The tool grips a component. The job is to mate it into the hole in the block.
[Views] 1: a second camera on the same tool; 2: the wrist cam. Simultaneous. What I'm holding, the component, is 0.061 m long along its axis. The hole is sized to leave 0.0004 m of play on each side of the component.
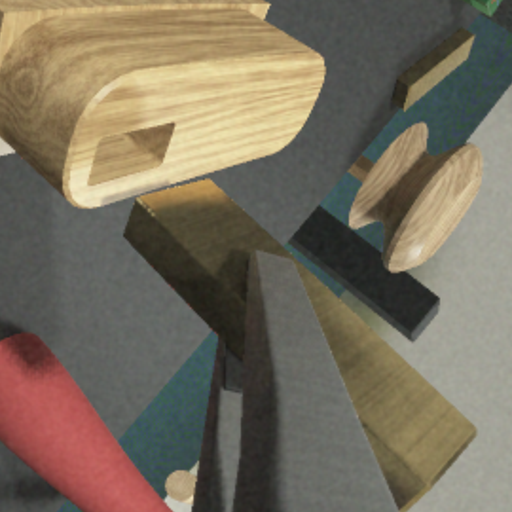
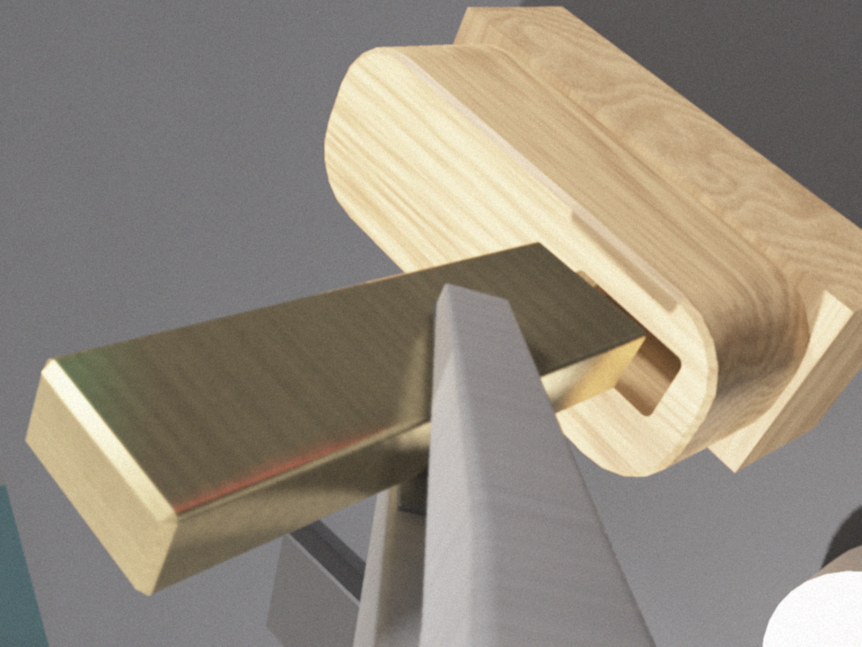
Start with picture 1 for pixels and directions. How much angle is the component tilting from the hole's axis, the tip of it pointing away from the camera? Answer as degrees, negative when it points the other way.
0.8
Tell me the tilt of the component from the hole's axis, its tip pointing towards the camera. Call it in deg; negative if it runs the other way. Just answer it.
-0.8
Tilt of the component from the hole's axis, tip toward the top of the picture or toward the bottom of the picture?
Up
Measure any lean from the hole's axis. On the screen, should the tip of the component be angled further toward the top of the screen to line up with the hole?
No
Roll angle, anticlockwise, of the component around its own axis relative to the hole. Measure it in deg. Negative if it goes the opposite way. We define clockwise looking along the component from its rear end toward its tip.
0.2
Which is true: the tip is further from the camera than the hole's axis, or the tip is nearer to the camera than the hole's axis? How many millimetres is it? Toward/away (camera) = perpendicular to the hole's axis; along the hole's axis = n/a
4.6 mm further
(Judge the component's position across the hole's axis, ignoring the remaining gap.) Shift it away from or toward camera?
Toward
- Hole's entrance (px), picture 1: (132, 153)
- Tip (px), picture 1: (164, 204)
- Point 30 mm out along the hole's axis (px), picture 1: (265, 260)
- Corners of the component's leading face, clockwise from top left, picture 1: (136, 197), (203, 179), (190, 210), (124, 230)
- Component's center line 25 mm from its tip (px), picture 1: (267, 304)
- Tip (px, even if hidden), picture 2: (577, 312)
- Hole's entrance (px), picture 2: (612, 342)
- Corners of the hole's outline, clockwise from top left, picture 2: (578, 265), (685, 362), (647, 420), (546, 324)
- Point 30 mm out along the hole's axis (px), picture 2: (433, 405)
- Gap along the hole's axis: 8.4 mm
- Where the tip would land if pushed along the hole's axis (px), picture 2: (621, 299)
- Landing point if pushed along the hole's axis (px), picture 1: (132, 177)
